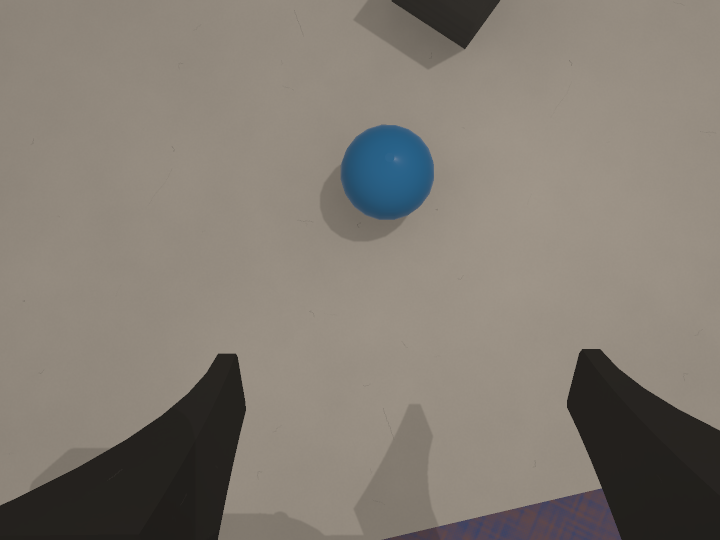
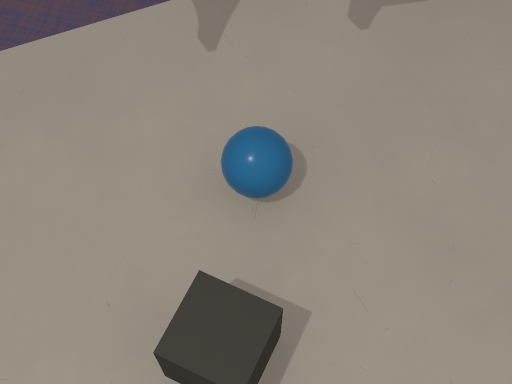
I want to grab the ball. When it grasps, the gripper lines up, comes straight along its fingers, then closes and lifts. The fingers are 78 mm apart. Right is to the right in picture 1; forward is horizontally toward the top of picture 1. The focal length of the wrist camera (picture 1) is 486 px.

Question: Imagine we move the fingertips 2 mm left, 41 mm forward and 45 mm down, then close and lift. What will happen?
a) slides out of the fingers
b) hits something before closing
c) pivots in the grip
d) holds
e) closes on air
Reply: e

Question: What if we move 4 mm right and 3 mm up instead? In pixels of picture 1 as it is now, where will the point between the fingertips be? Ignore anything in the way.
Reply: (425, 380)

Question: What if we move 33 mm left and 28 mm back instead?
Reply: (264, 504)

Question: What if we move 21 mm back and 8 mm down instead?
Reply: (405, 464)

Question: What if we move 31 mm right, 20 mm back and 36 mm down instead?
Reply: (498, 432)
